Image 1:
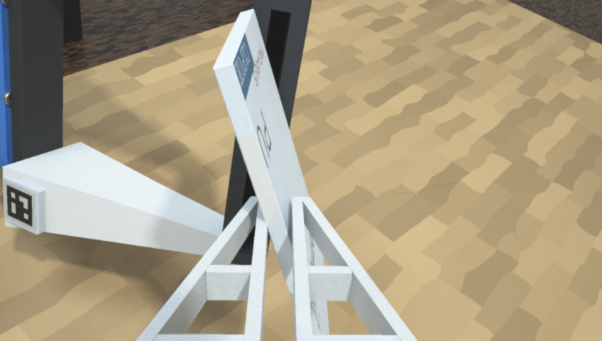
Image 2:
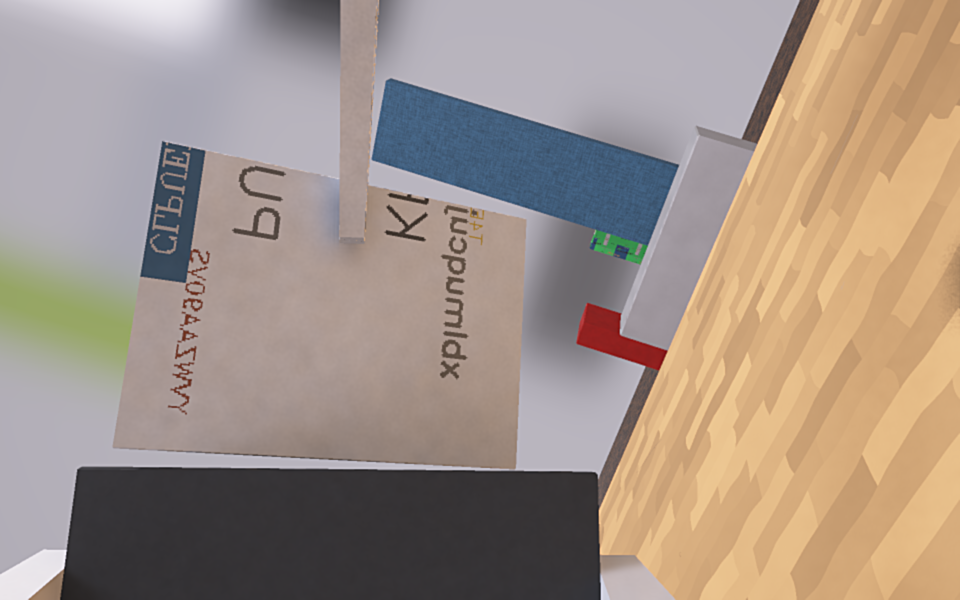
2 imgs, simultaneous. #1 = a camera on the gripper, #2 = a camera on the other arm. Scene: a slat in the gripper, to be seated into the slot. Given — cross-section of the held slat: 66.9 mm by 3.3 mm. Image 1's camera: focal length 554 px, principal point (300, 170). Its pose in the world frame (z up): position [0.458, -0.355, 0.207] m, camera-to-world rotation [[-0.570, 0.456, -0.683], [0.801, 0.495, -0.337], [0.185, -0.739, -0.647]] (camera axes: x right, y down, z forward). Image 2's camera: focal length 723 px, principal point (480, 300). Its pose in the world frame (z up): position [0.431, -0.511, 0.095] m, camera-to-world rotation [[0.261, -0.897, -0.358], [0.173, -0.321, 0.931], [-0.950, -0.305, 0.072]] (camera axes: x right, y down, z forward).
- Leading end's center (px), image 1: (285, 137)
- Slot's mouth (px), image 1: (260, 143)
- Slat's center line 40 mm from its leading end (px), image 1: (281, 216)
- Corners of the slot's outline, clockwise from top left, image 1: (271, 9), (291, 12), (251, 254), (235, 251)
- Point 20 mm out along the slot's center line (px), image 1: (256, 173)
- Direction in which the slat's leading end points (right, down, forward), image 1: [-0.01, -0.44, 0.90]
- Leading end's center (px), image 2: (334, 460)
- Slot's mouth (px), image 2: (346, 469)
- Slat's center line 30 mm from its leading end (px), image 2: (351, 285)
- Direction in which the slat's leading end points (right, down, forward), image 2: [-0.05, 0.97, -0.22]
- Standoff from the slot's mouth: 1 mm
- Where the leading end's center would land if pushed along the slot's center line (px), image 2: (334, 468)
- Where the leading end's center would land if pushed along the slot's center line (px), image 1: (285, 136)
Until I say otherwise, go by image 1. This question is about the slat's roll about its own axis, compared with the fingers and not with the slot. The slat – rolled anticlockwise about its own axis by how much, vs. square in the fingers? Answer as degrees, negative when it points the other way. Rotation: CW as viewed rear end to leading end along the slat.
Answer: +16
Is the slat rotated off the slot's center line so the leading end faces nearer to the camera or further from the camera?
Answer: Nearer
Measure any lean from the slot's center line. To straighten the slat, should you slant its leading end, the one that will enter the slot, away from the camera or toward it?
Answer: away
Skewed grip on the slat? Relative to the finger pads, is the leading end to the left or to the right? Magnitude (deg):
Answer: Right, 1°
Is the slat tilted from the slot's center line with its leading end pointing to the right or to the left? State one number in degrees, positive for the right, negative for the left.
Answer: +1
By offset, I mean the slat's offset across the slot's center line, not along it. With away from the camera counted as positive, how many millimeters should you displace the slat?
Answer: 2 mm
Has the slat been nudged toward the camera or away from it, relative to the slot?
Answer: Toward it
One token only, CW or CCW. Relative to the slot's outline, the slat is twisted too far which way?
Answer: CCW
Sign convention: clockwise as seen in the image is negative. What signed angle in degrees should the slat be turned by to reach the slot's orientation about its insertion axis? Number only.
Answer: -25
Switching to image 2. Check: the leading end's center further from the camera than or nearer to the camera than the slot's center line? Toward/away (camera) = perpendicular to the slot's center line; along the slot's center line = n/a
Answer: Further
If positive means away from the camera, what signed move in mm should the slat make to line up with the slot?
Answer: -7 mm
